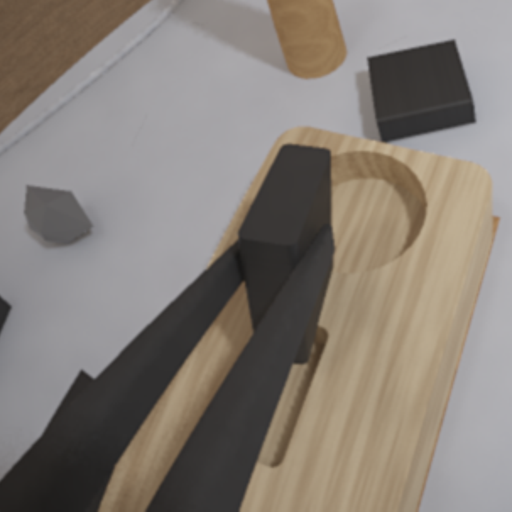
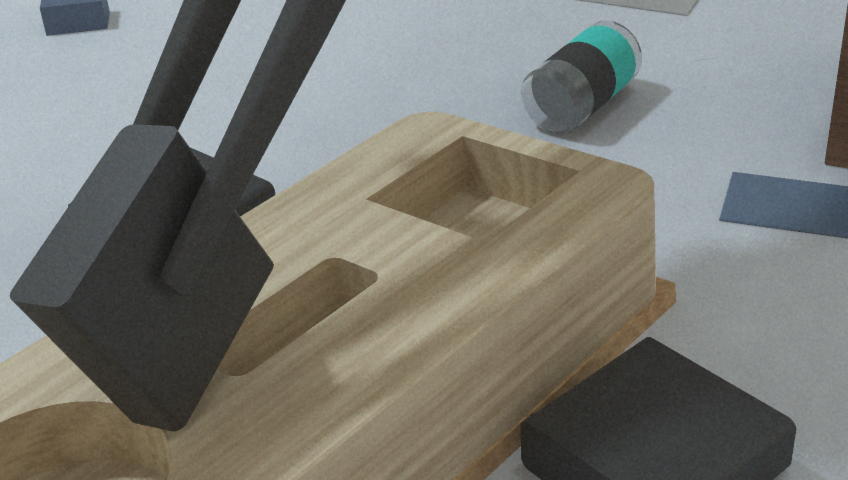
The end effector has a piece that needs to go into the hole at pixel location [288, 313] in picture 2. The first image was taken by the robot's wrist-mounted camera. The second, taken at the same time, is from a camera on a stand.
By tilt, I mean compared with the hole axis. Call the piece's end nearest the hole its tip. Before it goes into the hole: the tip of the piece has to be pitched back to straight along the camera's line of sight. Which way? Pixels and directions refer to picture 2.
Toward the lens

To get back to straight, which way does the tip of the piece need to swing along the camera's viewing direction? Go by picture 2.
Toward the camera

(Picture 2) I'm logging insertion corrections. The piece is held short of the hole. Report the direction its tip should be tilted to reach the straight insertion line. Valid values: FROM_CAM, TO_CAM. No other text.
TO_CAM

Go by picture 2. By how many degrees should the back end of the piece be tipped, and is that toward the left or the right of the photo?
18°, toward the right.

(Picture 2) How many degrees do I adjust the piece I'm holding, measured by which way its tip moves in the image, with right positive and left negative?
-18°

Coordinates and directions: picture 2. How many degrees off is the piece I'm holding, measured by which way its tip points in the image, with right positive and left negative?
18°

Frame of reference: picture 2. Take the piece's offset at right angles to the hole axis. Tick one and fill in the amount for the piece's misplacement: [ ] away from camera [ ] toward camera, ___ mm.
Toward camera, 14.9 mm

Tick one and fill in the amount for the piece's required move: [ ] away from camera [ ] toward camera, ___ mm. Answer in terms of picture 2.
Away from camera, 14.9 mm

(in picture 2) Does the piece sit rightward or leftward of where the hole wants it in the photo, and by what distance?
Leftward, 19.4 mm

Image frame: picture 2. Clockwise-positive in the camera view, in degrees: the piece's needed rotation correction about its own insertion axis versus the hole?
13°

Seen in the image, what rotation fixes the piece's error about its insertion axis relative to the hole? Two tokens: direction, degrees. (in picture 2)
clockwise 13

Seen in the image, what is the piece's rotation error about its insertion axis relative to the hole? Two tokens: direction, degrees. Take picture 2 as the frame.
anticlockwise 13
